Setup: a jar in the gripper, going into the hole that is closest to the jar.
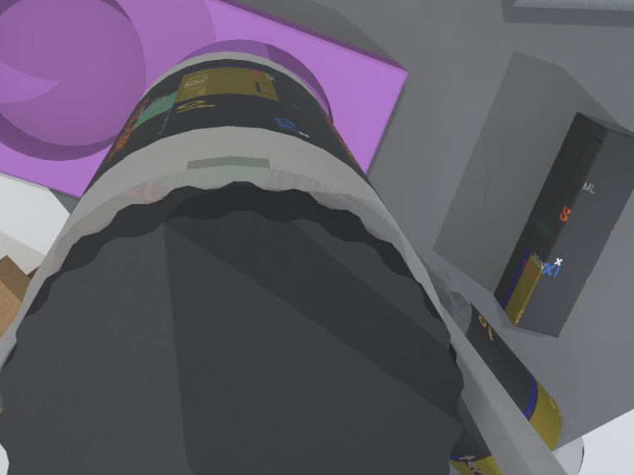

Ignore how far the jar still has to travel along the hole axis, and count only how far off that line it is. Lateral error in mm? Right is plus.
-2.6 mm
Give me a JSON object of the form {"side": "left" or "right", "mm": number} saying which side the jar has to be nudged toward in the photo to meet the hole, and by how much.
{"side": "right", "mm": 2.6}
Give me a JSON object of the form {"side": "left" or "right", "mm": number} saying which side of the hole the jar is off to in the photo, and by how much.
{"side": "left", "mm": 2.6}
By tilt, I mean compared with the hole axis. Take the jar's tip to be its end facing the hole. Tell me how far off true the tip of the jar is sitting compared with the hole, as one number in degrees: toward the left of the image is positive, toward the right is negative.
3°
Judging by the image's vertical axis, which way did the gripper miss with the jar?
Up
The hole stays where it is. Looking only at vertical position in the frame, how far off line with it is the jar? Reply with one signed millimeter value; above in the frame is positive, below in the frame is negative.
+1.4 mm
